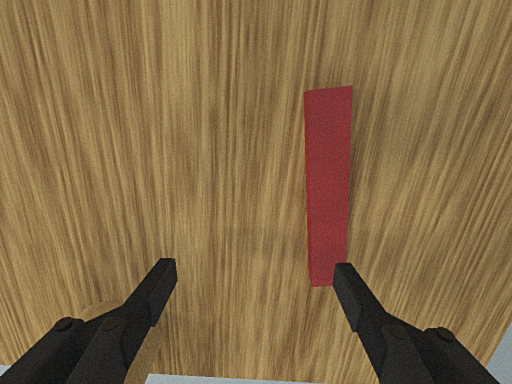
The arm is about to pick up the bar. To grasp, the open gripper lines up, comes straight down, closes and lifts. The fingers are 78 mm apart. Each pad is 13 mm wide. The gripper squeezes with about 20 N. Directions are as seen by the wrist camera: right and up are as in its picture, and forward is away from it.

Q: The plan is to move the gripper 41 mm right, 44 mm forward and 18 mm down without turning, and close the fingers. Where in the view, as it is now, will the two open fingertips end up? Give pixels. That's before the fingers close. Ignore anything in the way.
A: (257, 274) and (370, 277)

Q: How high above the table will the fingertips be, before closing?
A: 6 mm

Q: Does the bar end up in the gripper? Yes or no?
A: Yes

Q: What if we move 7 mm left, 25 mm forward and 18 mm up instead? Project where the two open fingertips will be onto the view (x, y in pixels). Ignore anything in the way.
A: (180, 226) and (308, 229)

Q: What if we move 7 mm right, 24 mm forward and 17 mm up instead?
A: (202, 227) and (331, 230)

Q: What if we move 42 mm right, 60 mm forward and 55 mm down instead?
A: (259, 315) and (361, 317)

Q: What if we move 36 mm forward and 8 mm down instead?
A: (195, 263) and (314, 266)
